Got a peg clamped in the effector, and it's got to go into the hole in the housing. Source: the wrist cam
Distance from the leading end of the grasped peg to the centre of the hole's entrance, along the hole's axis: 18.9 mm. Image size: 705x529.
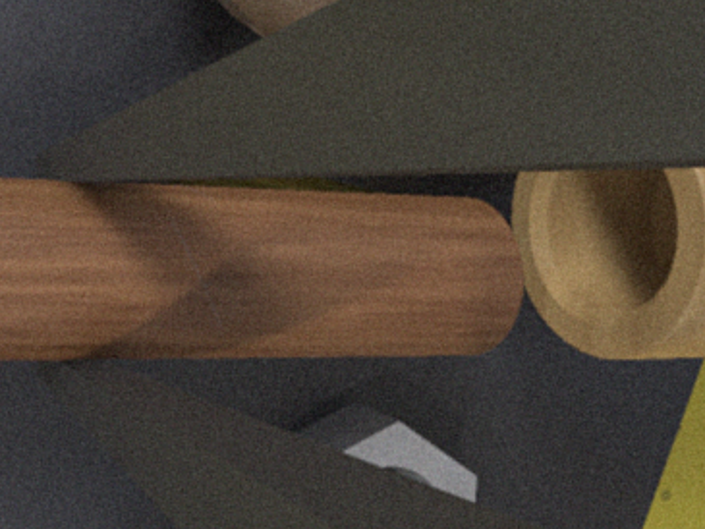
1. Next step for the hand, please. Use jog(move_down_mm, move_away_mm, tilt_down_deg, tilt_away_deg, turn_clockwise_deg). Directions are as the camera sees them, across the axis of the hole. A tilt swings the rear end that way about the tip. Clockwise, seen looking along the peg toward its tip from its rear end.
jog(-8.0, -3.9, 2, 7, 0)
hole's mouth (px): [595, 224]
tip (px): [474, 276]
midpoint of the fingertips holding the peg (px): [47, 263]
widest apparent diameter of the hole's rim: 177 px
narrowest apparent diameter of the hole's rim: 129 px
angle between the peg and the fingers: 95.4 degrees
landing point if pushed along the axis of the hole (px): [580, 274]
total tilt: 6.9 degrees
